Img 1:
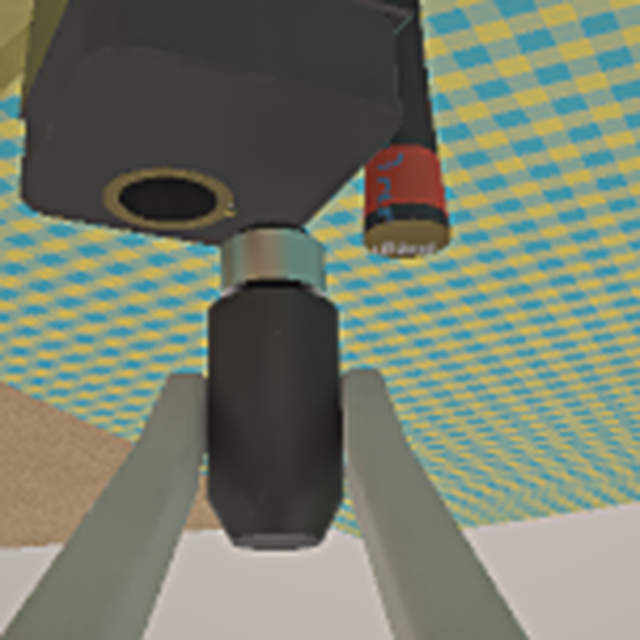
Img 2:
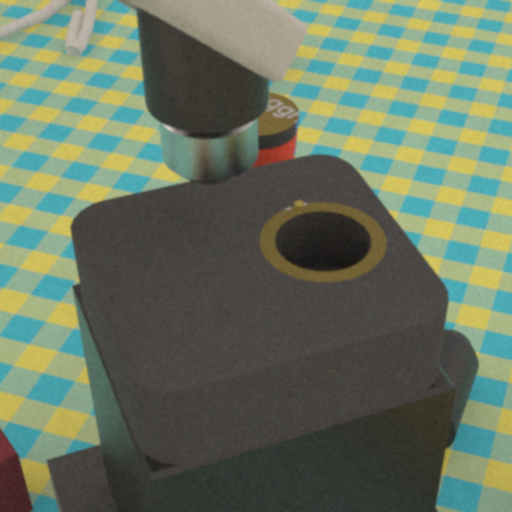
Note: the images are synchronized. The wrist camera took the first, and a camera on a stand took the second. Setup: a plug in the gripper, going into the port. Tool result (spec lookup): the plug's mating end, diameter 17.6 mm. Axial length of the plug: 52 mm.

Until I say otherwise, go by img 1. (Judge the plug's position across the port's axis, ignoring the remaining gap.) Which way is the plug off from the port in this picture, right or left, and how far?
Right, 18.6 mm
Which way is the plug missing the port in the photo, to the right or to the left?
It's missing it to the right.
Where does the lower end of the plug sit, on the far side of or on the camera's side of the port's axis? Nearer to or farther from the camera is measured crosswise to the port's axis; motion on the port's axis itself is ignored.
camera's side
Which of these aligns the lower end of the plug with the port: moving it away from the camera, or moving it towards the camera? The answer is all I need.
away
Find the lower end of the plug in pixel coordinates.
[272, 237]
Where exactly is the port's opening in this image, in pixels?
[168, 200]
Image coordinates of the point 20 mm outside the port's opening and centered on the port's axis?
[164, 301]
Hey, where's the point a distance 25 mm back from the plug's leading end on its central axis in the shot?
[273, 376]
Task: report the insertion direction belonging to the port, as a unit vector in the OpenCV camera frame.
[-0.05, -0.88, 0.48]
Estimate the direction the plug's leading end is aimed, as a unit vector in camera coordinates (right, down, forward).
[-0.05, -0.88, 0.48]
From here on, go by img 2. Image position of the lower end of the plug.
[210, 164]
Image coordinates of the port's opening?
[323, 240]
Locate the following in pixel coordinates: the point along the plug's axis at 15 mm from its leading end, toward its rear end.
[207, 93]
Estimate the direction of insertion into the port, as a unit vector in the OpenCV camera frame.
[-0.02, 0.72, 0.70]
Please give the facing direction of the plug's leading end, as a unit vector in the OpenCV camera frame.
[-0.02, 0.72, 0.70]
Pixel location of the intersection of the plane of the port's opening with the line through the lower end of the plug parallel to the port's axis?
[213, 219]
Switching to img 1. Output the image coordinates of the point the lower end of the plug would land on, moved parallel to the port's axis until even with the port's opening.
[272, 171]
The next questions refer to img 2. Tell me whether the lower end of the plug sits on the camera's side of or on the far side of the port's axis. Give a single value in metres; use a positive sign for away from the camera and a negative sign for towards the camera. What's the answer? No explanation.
0.0066
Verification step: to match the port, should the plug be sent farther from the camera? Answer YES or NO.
NO
